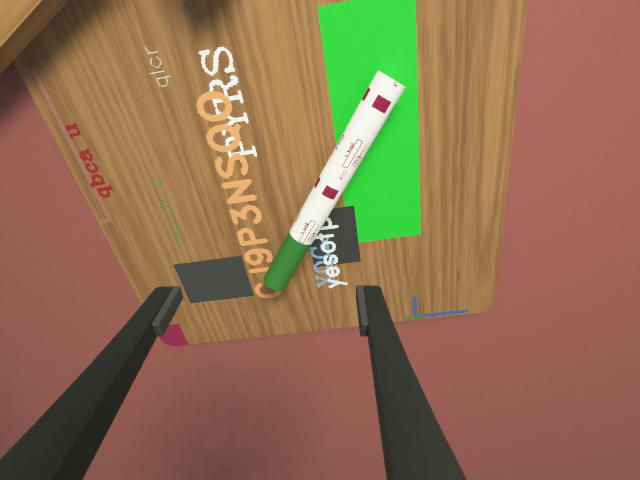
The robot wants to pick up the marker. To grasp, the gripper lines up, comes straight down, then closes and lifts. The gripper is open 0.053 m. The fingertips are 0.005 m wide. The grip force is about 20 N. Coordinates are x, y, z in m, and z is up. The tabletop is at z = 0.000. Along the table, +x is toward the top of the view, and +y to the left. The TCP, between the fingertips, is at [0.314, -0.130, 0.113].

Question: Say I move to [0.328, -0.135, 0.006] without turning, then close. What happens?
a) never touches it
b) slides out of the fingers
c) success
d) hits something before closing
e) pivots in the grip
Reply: d

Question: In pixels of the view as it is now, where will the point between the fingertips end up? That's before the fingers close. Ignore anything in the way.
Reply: [302, 147]

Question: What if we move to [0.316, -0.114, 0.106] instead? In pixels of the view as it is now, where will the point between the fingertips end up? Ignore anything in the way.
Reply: [218, 273]

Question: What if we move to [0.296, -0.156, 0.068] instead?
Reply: [344, 258]

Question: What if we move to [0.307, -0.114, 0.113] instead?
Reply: [219, 307]

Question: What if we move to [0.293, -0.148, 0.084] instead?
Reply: [324, 287]

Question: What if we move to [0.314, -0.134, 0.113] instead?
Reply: [281, 291]

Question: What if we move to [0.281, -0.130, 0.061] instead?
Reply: [288, 277]
